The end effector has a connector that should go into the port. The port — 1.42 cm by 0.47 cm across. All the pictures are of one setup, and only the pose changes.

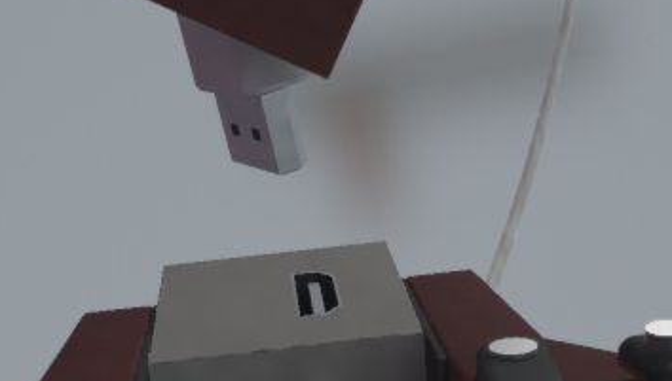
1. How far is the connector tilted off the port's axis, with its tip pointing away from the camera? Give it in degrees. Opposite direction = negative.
-2
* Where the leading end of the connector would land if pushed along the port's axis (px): [287, 296]
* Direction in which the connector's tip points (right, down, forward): [0.21, 0.87, 0.44]

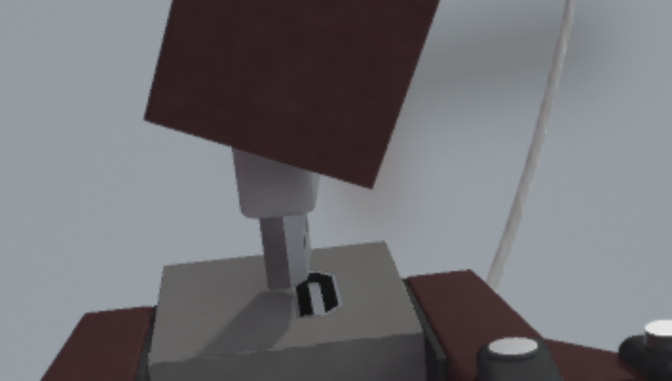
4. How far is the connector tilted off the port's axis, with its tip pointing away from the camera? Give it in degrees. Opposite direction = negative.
0
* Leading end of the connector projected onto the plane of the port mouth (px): [293, 290]
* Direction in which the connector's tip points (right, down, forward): [0.09, 0.88, 0.46]

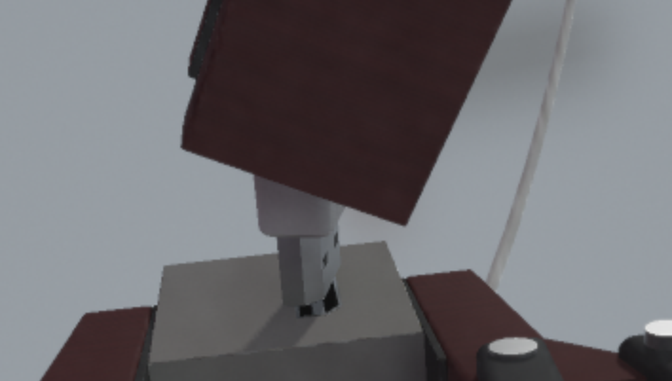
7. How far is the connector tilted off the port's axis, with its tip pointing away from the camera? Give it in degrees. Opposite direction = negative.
4
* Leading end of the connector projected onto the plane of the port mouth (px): [315, 292]
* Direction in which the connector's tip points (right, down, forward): [0.06, 0.85, 0.53]

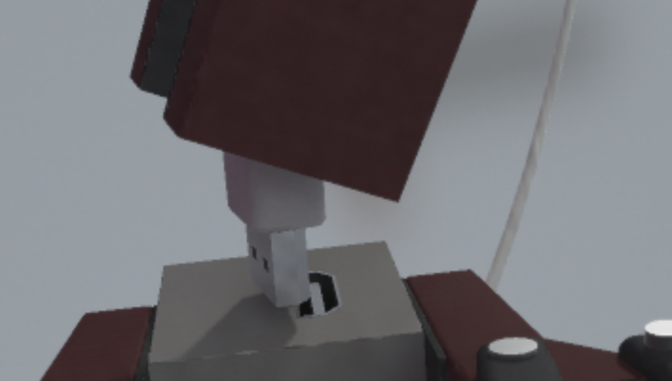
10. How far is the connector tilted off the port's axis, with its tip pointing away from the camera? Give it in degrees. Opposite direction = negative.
-5
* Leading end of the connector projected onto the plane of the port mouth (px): [282, 304]
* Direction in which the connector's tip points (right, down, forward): [0.06, 0.92, 0.38]

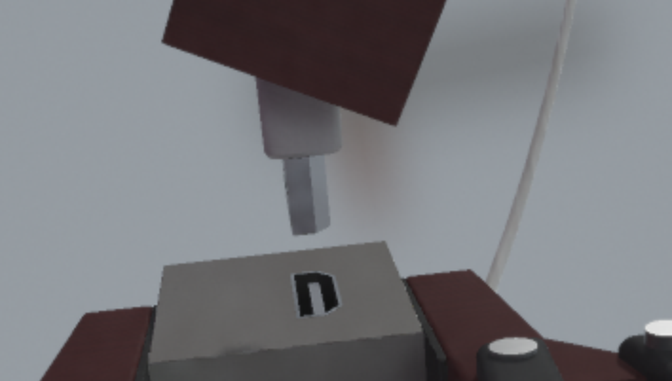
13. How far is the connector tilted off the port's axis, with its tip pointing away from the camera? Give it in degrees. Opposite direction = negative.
0
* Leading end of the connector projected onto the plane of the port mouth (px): [316, 292]
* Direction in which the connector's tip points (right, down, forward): [0.08, 0.88, 0.46]

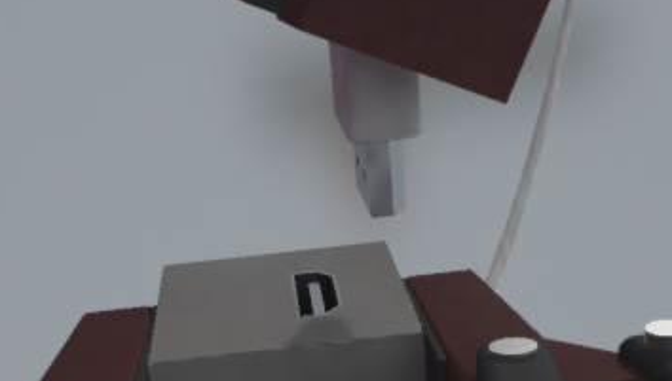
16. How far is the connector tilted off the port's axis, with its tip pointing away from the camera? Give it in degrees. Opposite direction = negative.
0
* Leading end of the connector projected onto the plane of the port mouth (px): [386, 271]
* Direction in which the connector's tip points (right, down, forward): [0.08, 0.88, 0.46]

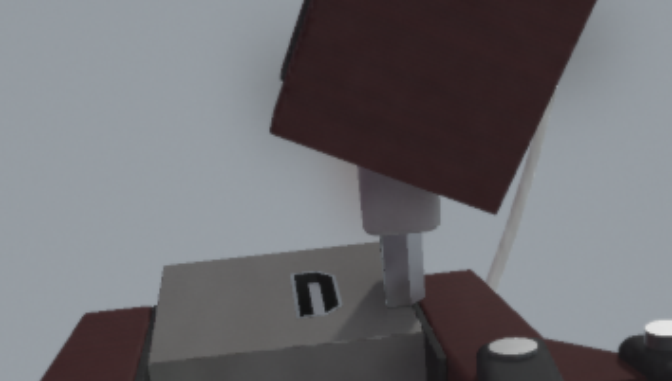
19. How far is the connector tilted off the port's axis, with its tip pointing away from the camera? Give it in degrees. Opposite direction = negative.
0
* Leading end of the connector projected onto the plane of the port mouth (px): [403, 292]
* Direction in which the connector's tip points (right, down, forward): [0.08, 0.88, 0.46]

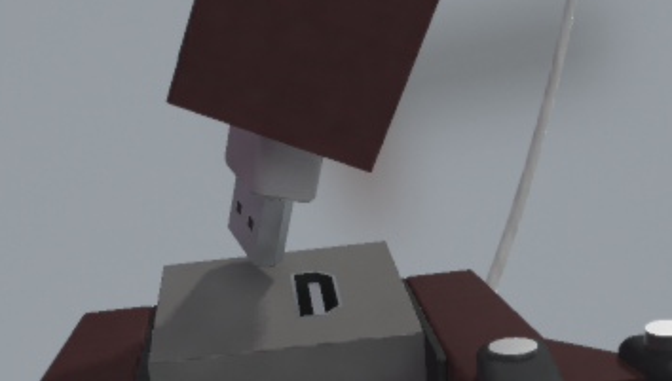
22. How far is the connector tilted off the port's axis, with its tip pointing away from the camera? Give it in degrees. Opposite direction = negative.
0
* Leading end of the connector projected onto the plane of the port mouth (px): [257, 263]
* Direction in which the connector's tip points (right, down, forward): [-0.20, 0.88, 0.43]
